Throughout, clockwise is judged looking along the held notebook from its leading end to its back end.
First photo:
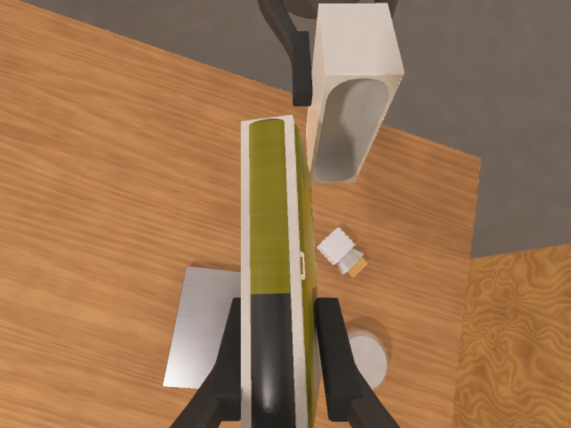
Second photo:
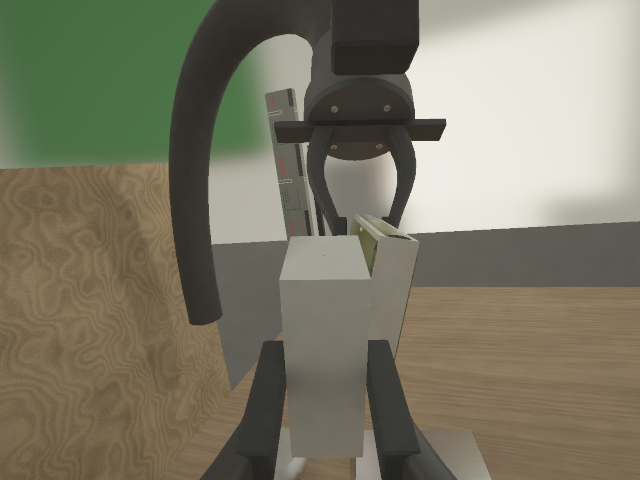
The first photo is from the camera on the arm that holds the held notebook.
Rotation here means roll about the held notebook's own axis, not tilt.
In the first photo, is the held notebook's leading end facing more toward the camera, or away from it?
away
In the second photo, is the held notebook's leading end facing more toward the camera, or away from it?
toward
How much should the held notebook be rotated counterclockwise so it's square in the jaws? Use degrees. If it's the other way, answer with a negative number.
10
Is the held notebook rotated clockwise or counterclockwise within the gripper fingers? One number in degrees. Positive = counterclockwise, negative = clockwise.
-10
